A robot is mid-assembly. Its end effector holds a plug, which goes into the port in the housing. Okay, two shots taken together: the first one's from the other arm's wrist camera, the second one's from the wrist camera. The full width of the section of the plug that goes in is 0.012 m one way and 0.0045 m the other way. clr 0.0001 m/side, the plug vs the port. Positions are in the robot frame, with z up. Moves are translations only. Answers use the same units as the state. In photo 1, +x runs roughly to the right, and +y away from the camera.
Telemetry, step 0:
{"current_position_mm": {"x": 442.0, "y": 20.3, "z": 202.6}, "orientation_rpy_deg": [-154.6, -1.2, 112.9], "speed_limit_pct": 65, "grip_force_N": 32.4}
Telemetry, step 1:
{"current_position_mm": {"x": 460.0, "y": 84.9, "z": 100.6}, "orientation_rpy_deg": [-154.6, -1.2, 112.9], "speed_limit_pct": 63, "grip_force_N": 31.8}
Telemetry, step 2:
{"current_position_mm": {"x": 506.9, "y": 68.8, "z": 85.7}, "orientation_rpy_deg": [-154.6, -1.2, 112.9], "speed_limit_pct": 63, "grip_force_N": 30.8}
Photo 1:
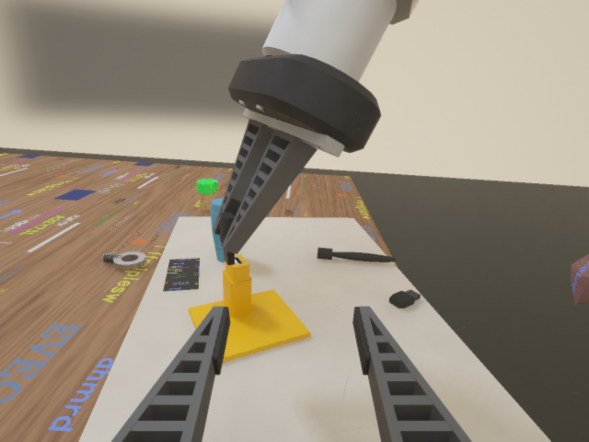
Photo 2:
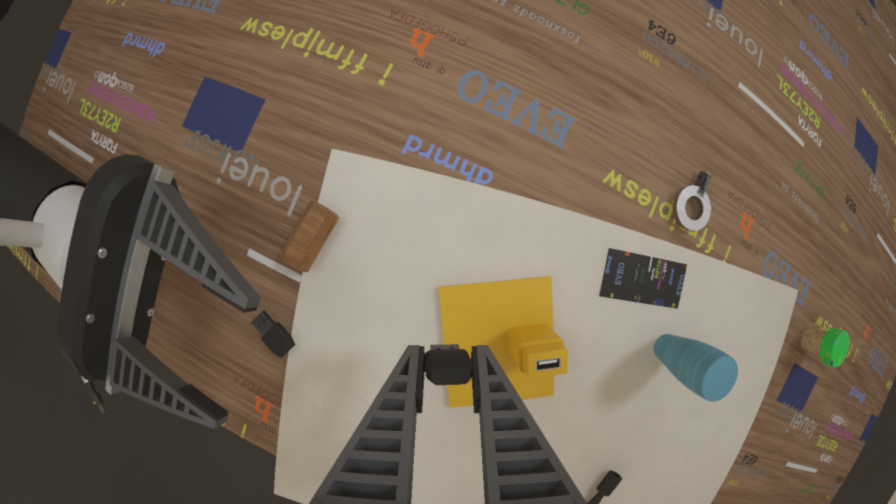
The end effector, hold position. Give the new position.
{"x": 506.9, "y": 68.8, "z": 85.7}
